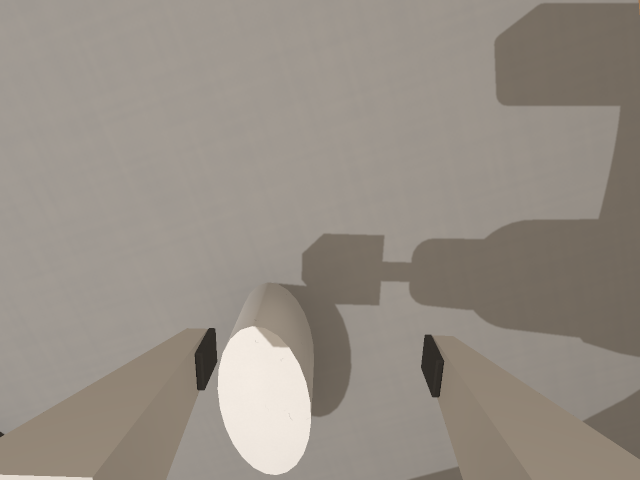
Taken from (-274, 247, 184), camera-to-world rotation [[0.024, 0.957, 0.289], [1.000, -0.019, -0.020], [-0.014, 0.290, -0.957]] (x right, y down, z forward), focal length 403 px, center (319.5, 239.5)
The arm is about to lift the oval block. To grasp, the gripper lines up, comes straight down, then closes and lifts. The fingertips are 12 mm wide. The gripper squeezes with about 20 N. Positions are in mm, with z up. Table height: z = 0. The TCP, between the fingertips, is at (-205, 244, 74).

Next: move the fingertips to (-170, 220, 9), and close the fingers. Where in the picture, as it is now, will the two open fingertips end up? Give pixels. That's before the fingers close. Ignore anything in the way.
(209, 336) and (339, 340)

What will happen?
It's held firmly, and lifts cleanly.

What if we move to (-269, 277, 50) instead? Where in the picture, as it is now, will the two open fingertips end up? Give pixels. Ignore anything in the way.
(318, 127) and (519, 133)

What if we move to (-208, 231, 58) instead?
(189, 315) and (374, 321)

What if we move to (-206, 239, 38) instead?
(228, 294) and (389, 299)

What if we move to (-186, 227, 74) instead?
(171, 396) and (367, 402)
